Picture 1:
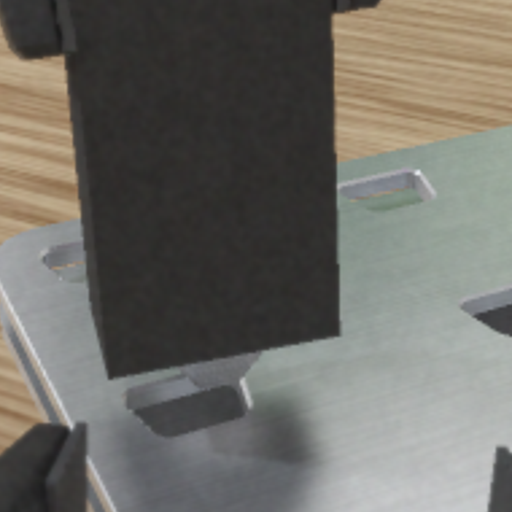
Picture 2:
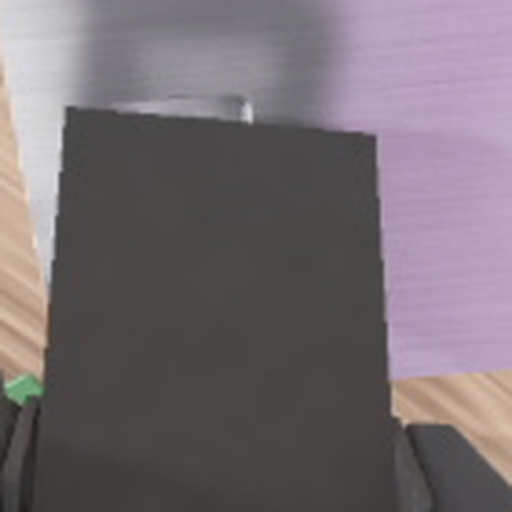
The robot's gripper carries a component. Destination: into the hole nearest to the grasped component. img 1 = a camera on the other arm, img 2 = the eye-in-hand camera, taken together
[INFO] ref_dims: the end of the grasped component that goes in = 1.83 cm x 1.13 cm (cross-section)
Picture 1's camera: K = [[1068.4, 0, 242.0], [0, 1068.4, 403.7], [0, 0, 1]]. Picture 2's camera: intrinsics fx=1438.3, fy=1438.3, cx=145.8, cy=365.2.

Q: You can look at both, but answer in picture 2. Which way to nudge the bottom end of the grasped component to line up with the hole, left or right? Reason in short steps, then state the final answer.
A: Tip at [212, 136], hole at [172, 147]
Gap along the axis ≈ 2.0 mm
Pushed straight in, it lands at [212, 128]
Its miss has a component of 40.8 px right
Scale that way ≈ 7.55 px/mm
Offset = 40.8 / 7.55 = 5.4 mm
Final answer: Left
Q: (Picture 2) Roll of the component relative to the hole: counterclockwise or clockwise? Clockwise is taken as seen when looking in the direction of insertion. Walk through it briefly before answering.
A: Across its tip, its midline runs from [178, 133] to [247, 139]
Matched to the hole, that would run from [178, 138] to [247, 134]
So it's rolled about 10° clockwise
Final answer: Clockwise
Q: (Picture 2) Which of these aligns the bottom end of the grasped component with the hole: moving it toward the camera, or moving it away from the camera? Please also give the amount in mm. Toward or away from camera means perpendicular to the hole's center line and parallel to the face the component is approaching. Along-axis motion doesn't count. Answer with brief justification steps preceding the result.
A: Picture 2: tip at [212, 136], hole at [172, 147]
Picture 1: tip at [216, 375], hole at [191, 400]
Let g be the gap along the axis, d the offset away from picture 2's camera, and s the offset to the right in picture 2
s ≈ 5.4 mm
In picture 2 it looks -1.1 mm out along the axis: 0.53 g + 0.85 d - 0.02 s = -1.1
In picture 1 it looks 4.1 mm out along the axis: 0.77 g - 0.6 d + 0.22 s = 4.1
Solving: g = 1.9 mm, d = -2.4 mm
Final answer: Away, 2.4 mm
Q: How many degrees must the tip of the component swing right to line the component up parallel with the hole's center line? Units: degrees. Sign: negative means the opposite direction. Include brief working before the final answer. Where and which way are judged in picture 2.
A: Tip at [212, 136]
50 mm back along its center line: [209, 392]
If it were straight, that would be at [233, 388]
The difference has a component of 24.1 px left
At about 9.58 px/mm, that's 24.1 / 9.58 = 2.5 mm
Its tail end leans asin(2.5 / 50) = 3° that way, so its tip points right
Final answer: -3
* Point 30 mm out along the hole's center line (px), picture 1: [187, 248]
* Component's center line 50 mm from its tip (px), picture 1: [198, 102]
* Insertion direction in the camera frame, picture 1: [-0.01, 0.76, 0.65]
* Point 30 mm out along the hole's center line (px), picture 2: [177, 282]
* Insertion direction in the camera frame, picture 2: [-0.01, -0.65, 0.76]
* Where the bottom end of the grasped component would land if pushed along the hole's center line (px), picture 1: [216, 384]
